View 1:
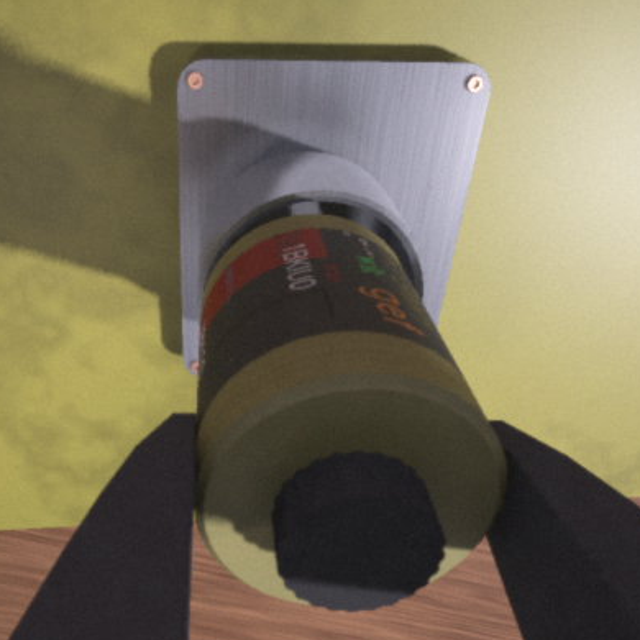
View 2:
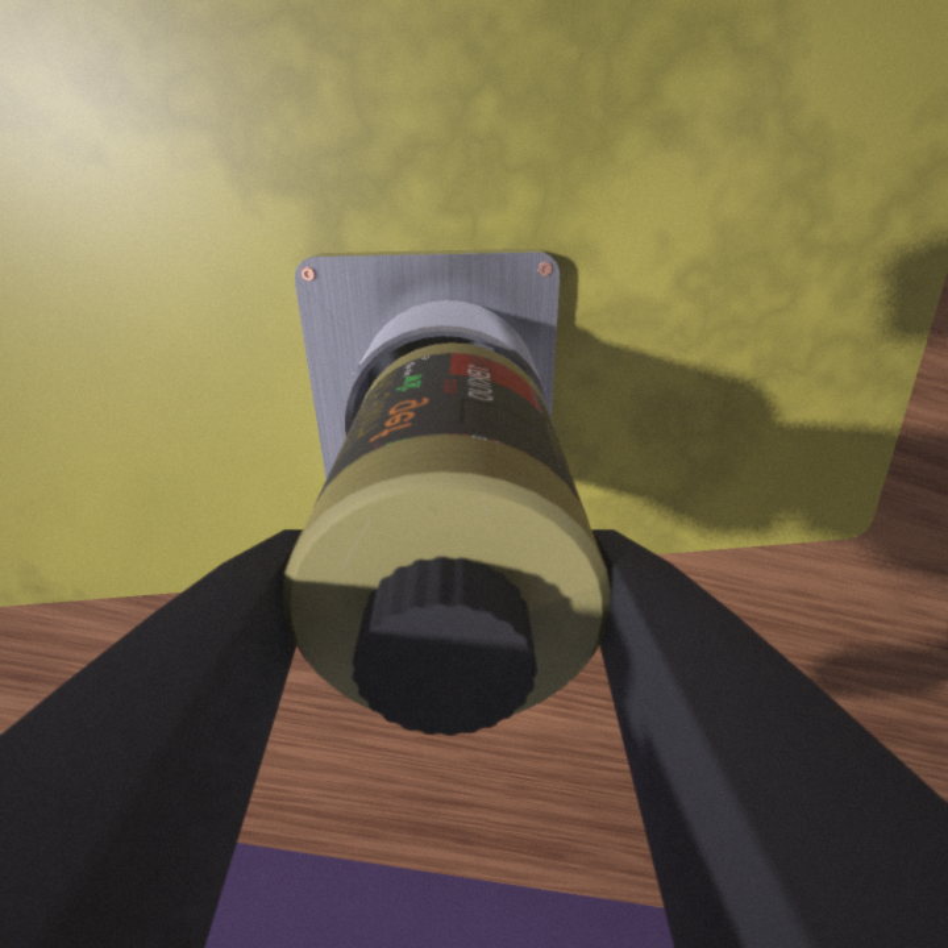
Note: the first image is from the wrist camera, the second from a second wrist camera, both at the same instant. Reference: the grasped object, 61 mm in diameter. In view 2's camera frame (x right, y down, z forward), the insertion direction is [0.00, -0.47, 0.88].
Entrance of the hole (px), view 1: x=311, y=306
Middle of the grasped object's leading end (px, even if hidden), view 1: x=303, y=313
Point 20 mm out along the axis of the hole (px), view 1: x=320, y=339
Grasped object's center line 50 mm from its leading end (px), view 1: x=326, y=410
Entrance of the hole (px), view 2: x=445, y=431
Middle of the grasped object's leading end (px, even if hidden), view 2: x=454, y=435
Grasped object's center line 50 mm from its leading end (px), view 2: x=450, y=520
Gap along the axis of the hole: 3.9 mm
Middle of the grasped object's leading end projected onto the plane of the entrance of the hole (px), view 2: x=454, y=430
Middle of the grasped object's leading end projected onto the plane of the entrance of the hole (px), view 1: x=302, y=307

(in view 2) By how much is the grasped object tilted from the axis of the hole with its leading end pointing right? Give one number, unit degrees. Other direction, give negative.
0

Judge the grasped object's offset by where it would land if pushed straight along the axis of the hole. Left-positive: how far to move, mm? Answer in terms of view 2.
2.8 mm

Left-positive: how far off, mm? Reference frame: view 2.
-2.8 mm

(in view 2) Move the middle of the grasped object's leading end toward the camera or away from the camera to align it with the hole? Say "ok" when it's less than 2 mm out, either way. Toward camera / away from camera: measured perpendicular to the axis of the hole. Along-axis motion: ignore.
ok
